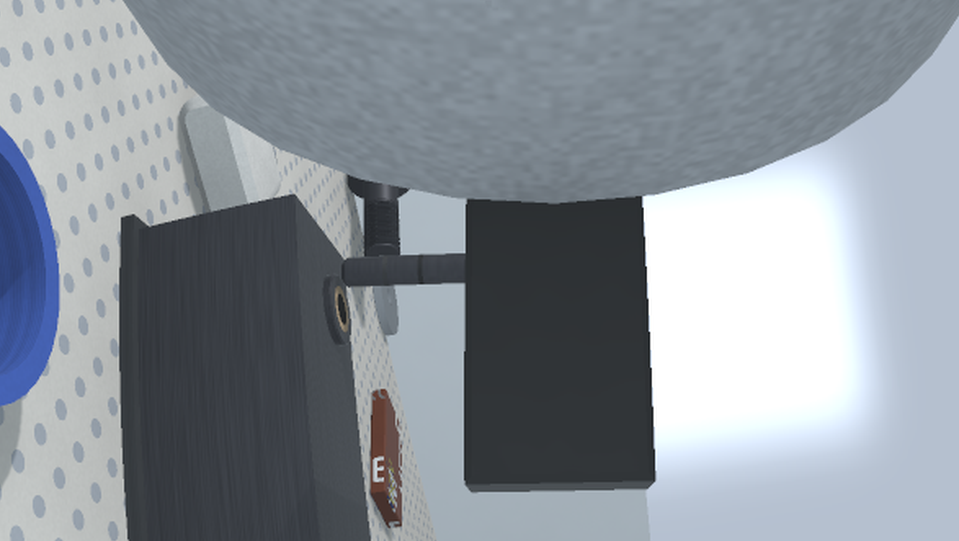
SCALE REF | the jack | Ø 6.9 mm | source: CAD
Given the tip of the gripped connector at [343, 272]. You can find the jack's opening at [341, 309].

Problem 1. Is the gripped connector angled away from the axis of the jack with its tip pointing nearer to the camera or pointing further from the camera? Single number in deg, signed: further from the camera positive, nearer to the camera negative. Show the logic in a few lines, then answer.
If it were straight, the gripped connector would be seen about 77° from end-on
It's seen about 77° from end-on
Its tail end leans 77 - 77 = 0°
Final answer: 0
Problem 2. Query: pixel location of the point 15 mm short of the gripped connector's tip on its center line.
[412, 269]
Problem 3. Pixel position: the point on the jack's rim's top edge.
[339, 293]
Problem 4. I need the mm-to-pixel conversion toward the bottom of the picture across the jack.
4.7
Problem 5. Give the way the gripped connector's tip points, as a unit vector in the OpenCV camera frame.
[-1.00, 0.02, -0.01]
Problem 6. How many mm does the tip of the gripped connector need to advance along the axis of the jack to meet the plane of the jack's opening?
1.4 mm
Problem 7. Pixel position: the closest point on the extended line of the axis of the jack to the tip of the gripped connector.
[348, 308]
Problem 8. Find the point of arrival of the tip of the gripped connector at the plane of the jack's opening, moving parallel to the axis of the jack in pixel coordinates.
[337, 273]
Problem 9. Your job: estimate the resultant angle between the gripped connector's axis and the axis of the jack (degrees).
7
